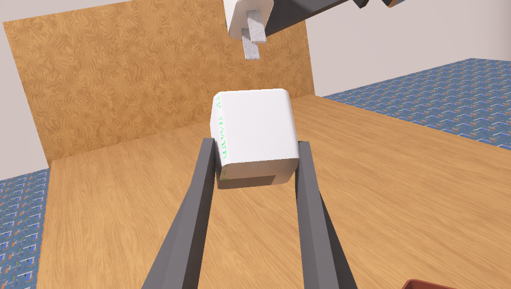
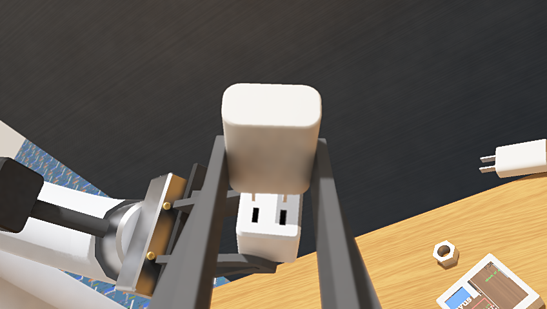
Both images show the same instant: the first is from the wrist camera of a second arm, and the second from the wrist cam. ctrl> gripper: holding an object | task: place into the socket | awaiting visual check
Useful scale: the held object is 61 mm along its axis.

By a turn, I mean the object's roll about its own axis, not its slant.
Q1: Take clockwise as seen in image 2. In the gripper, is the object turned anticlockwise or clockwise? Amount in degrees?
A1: 0°
